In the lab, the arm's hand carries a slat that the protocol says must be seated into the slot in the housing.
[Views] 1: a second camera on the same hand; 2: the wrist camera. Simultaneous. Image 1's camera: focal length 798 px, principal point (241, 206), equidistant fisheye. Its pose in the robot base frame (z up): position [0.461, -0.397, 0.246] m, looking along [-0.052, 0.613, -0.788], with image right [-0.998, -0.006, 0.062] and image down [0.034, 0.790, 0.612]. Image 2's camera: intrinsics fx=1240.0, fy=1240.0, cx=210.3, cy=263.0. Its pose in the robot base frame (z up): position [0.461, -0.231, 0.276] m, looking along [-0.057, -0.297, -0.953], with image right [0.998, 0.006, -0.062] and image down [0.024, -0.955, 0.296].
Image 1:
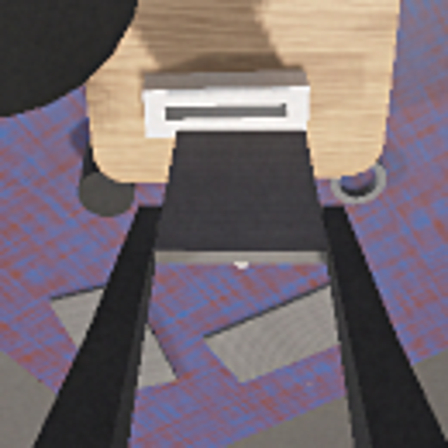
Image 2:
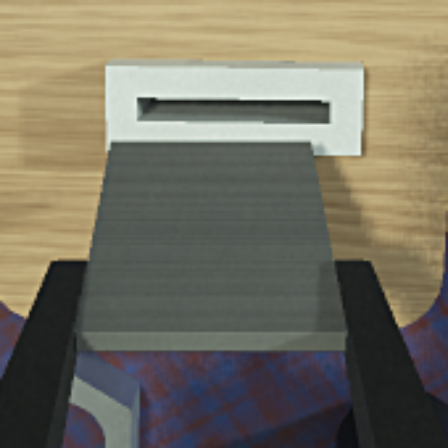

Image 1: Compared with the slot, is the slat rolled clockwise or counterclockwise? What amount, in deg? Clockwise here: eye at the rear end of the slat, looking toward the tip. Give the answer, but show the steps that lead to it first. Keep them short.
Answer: Across its tip, its midline runs from (177, 133) to (305, 133)
Matched to the slot, that would run from (177, 133) to (305, 133)
So it's rolled about 0°
Answer: 0 degrees

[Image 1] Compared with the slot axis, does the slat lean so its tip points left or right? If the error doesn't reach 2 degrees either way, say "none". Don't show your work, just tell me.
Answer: Right

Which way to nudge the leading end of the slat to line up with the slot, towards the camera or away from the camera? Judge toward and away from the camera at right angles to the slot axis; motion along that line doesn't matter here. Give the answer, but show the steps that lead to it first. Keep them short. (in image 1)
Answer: Tip at (241, 133), slot at (226, 112)
Gap along the axis ≈ 18.0 mm
Pushed straight in, it lands at (237, 101)
Its miss has a component of 9.7 px towards the camera
Scale that way ≈ 2.87 px/mm
Offset = 9.7 / 2.87 = 3.4 mm
Answer: Away

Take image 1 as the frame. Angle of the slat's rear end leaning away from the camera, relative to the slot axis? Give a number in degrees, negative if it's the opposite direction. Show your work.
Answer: Tip at (241, 133)
50 mm back along its center line: (241, 218)
If it were straight, that would be at (254, 251)
The difference has a component of 31.0 px towards the camera
At about 3.39 px/mm, that's 31.0 / 3.39 = 9.1 mm
Its rear end leans asin(9.1 / 50) = 10° that way, so its tip points away from the camera
Answer: -10

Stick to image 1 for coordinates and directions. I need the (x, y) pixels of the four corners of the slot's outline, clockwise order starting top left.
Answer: (164, 107), (288, 104), (288, 116), (165, 120)

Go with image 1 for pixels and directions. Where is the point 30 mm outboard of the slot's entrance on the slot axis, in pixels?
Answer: (232, 169)

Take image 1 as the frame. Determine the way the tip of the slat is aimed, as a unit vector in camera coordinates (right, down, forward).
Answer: [0.00, -0.46, 0.89]

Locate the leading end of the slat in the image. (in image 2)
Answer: (210, 149)

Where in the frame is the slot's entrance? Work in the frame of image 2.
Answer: (233, 111)

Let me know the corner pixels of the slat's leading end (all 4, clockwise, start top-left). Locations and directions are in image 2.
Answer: (110, 141), (311, 141), (310, 157), (111, 157)

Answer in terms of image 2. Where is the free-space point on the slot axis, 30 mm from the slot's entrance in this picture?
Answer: (225, 142)

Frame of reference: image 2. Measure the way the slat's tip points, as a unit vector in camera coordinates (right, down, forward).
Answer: [0.00, -0.46, 0.89]

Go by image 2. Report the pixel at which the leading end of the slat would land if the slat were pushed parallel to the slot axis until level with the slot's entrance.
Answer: (216, 129)

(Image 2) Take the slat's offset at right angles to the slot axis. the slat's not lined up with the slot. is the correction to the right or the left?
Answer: to the right

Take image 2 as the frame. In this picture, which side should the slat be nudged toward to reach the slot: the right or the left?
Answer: It should be nudged toward the right.

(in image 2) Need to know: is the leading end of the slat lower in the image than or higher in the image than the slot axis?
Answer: Lower

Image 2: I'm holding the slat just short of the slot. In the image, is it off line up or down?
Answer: down

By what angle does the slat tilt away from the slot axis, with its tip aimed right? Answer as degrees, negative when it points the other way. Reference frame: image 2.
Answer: -3

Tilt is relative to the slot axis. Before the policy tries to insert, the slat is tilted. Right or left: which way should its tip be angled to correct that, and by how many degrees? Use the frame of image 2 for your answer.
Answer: Right, 3 degrees
